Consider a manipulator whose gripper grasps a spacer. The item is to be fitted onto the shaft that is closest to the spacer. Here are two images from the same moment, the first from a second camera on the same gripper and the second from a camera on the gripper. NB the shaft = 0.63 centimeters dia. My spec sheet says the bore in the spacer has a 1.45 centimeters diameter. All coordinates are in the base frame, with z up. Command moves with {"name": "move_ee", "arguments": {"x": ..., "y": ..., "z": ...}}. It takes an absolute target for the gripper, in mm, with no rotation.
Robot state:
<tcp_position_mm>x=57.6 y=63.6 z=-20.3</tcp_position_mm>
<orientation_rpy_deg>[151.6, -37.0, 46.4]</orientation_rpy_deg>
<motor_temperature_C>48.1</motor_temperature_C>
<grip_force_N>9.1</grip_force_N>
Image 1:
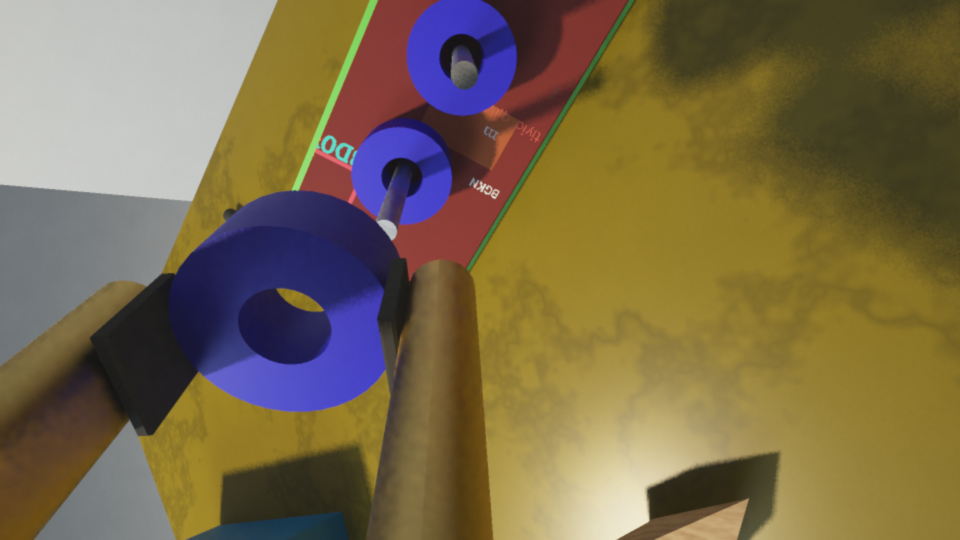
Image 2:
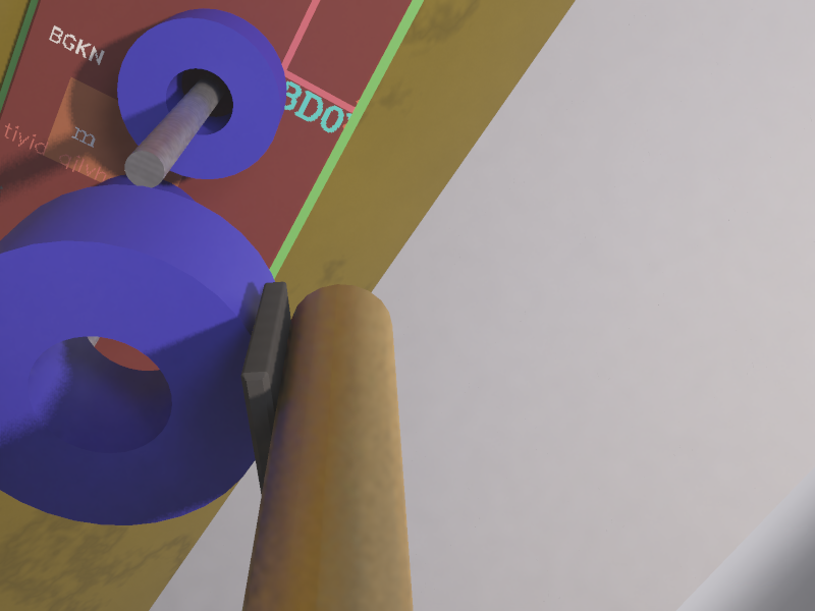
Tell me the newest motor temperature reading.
48.1 C

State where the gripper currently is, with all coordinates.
x=57.6 y=63.6 z=-20.3
